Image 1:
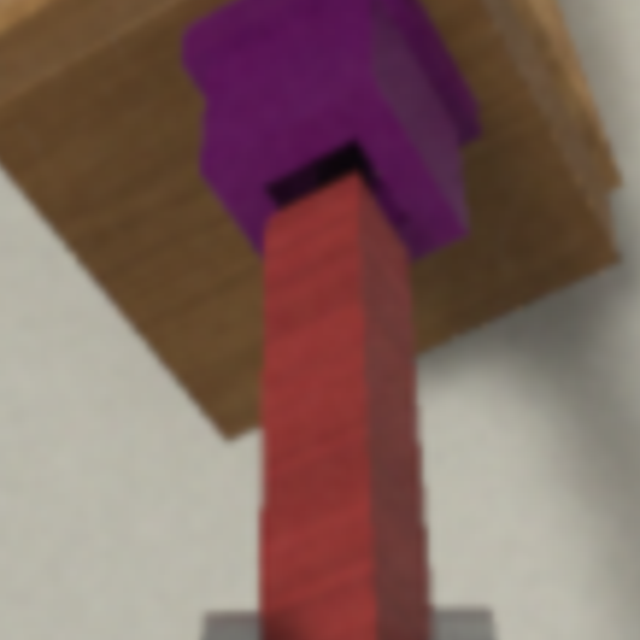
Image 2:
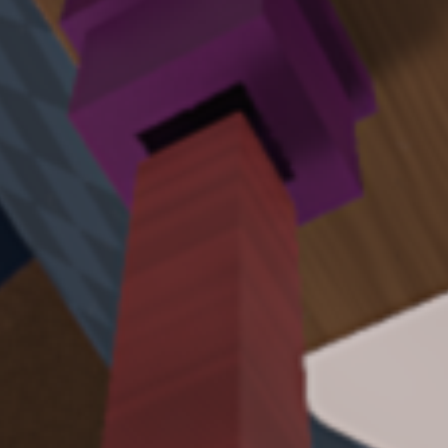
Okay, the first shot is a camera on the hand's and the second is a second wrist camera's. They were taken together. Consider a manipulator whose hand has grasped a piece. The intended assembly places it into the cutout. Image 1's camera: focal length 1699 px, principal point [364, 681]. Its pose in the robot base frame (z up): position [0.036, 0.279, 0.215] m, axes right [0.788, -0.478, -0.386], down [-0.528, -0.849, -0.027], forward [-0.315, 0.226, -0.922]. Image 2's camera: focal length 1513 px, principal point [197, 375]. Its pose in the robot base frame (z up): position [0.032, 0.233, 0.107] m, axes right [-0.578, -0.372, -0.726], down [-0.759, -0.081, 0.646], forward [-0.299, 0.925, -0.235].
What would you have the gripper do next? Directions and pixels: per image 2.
It's lined up and straight, so push it straight in.
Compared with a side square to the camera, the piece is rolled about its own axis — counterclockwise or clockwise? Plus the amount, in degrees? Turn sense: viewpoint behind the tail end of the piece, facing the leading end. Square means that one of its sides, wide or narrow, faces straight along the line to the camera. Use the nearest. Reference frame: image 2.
30.2 deg counterclockwise
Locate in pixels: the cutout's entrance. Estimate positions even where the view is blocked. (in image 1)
[336, 204]
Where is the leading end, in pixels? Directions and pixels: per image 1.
[337, 236]
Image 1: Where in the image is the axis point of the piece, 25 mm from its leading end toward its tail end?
[341, 400]
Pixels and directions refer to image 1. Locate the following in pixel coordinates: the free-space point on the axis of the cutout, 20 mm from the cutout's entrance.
[338, 326]
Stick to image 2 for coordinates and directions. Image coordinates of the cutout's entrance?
[217, 156]
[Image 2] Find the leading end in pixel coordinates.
[216, 184]
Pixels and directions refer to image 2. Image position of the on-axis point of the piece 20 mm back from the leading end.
[213, 306]
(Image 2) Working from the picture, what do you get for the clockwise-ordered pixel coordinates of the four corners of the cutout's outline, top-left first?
[136, 134], [241, 81], [296, 177], [194, 226]
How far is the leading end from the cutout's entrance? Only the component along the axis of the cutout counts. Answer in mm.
5.5 mm
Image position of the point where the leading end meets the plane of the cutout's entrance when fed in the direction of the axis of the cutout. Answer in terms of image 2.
[217, 156]
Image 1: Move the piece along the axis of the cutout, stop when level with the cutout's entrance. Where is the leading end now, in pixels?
[336, 204]
